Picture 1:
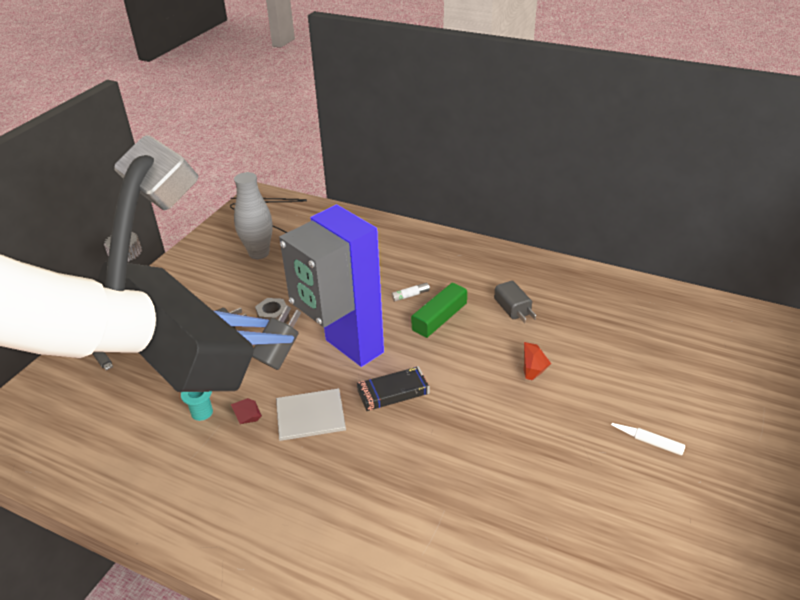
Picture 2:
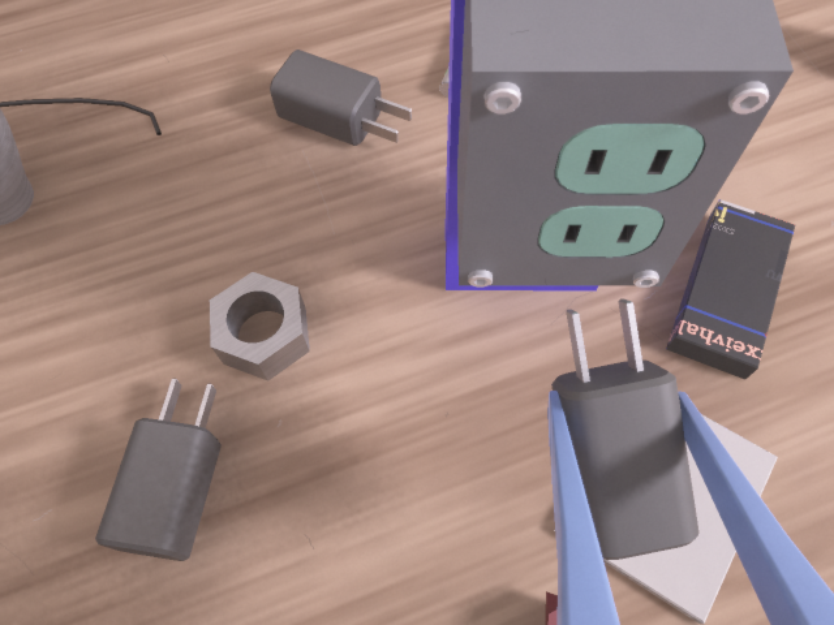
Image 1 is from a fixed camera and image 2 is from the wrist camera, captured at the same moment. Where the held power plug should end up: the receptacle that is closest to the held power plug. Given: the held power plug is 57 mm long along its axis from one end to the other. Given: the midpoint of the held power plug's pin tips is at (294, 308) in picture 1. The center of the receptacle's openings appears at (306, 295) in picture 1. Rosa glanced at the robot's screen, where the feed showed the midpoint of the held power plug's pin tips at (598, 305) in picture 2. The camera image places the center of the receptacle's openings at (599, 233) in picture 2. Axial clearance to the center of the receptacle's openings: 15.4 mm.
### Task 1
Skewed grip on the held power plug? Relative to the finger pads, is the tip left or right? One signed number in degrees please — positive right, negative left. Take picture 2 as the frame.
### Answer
-11
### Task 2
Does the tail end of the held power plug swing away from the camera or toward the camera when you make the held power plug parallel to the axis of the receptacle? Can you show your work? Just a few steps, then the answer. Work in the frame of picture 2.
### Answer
If it were straight, the held power plug would be seen about 64° from end-on
It's seen about 99° from end-on
Its tail end leans 99 - 64 = 35° away from the camera, so its tip points toward the camera
So: toward
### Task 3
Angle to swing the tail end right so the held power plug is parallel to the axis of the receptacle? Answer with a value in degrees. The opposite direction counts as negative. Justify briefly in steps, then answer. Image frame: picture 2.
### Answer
Tip at (598, 305)
50 mm back along its center line: (631, 507)
If it were straight, that would be at (622, 527)
The difference has a component of 10.9 px right
At about 4.67 px/mm, that's 10.9 / 4.67 = 2.3 mm
Its tail end leans asin(2.3 / 50) = 3° that way, so its tip points left
So: -3
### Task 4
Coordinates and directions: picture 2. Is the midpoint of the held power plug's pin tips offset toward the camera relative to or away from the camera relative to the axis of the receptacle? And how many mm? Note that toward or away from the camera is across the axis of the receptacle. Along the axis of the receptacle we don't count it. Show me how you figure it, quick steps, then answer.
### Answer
Picture 2: tip at (598, 305), receptacle at (599, 233)
Picture 1: tip at (294, 308), receptacle at (306, 295)
Let g be the gap along the axis, d the offset away from picture 2's camera, and s the offset to the right in picture 2
s ≈ -2.0 mm
In picture 2 it looks 16.5 mm out along the axis: 0.86 g + 0.52 d = 16.5
In picture 1 it looks 4.7 mm across the axis (down is positive): 0.88 d + 0.47 s = 4.7
Solving: g = 15.3 mm, d = 6.4 mm
So: 6.4 mm away
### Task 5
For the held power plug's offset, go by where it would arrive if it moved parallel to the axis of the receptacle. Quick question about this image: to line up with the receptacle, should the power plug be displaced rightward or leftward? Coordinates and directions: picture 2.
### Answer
It should be displaced rightward.
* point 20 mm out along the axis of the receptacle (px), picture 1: (289, 305)
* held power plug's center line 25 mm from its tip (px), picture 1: (280, 332)
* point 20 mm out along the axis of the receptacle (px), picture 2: (608, 310)
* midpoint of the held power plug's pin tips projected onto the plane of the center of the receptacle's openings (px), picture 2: (592, 248)
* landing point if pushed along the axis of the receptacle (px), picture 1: (307, 301)
